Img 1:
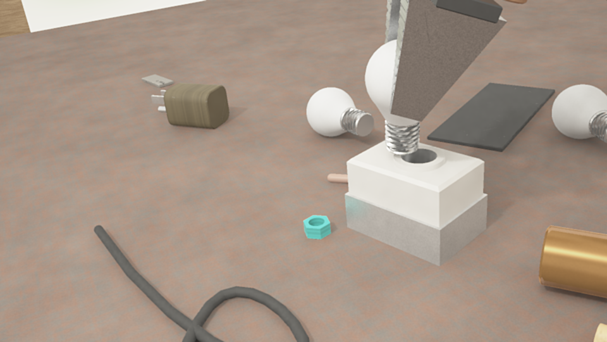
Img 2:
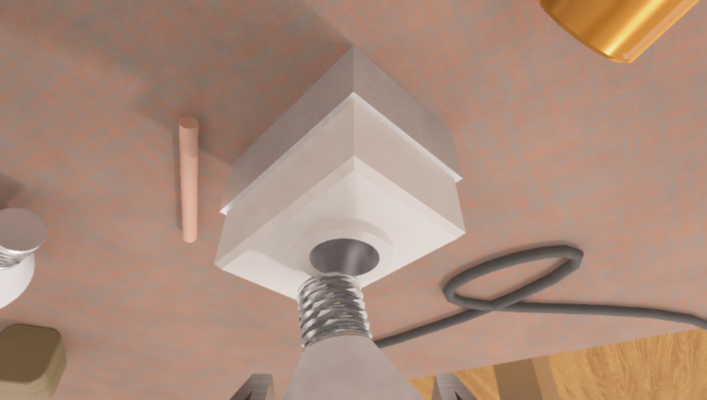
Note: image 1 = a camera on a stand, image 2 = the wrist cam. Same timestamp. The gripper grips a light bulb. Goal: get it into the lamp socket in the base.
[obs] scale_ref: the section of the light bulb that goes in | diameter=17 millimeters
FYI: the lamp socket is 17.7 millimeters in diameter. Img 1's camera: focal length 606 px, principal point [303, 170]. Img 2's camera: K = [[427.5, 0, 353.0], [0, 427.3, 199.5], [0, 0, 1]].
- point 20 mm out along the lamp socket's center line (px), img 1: [418, 118]
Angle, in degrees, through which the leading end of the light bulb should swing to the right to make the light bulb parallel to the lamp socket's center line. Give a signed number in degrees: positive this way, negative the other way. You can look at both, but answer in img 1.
2
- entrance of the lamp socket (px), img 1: [418, 155]
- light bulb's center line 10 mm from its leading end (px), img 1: [402, 129]
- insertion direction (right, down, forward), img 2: [0.00, -0.76, 0.65]
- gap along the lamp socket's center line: 4.0 mm
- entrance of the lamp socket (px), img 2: [344, 258]
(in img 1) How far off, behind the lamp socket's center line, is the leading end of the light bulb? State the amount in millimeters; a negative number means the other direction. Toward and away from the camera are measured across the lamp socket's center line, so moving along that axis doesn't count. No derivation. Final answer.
3.2
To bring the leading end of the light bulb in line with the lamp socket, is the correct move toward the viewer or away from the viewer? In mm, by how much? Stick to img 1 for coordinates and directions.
3.2 mm toward
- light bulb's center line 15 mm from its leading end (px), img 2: [337, 343]
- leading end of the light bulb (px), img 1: [402, 146]
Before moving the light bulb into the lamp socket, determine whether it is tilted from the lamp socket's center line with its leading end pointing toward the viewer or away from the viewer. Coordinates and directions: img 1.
away
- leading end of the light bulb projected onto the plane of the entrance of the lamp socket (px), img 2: [329, 275]
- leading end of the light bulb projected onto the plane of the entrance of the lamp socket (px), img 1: [402, 153]
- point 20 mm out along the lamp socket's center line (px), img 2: [343, 335]
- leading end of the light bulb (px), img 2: [328, 288]
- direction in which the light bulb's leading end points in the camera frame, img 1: [0.08, 0.81, 0.58]
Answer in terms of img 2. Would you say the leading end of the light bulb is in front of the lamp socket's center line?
no
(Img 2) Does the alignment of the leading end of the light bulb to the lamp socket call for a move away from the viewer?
no
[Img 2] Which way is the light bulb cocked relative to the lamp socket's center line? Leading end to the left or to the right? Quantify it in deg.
10° left
